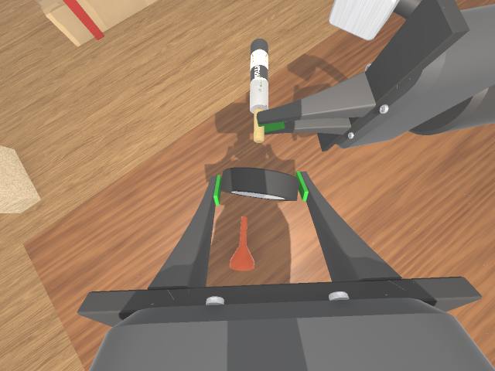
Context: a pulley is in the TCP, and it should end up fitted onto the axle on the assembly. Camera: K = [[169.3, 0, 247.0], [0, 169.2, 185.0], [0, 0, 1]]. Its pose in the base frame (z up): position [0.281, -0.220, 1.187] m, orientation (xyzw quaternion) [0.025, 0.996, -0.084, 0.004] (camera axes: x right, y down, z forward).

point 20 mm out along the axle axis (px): (258, 169)
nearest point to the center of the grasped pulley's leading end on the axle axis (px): (258, 178)
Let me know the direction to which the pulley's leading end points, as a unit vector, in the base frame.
[-0.19, -0.98, 0.04]
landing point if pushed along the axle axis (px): (260, 139)
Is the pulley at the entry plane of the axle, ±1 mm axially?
no
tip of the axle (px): (258, 141)
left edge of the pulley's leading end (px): (223, 172)
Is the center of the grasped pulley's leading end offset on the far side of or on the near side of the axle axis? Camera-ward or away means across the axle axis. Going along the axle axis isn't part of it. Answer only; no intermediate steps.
near side
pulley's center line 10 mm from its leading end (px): (258, 192)
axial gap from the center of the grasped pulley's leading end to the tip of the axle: 25.7 mm
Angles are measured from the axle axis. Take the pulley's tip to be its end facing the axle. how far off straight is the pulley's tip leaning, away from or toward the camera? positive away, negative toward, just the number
-2°
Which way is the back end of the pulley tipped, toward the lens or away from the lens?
Away from the lens
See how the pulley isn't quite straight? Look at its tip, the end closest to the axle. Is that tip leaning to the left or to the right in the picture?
Right
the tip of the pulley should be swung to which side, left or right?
left
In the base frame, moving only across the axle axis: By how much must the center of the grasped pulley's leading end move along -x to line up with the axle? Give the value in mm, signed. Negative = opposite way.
-0.8
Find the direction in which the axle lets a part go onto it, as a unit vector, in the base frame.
[-0.06, -1.00, 0.00]
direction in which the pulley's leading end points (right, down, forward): [0.14, -0.98, 0.12]
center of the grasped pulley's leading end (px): (260, 176)
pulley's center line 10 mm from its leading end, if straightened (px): (260, 192)
